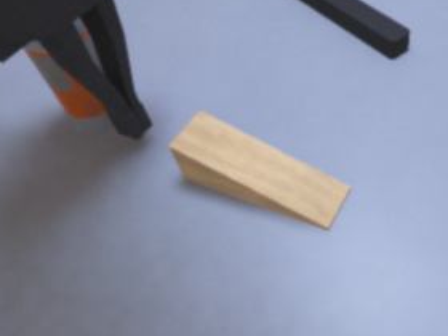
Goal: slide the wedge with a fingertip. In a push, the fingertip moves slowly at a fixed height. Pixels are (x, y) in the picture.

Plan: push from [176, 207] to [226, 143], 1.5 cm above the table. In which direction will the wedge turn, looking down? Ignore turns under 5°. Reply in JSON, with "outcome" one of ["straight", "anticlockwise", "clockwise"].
{"outcome": "clockwise"}
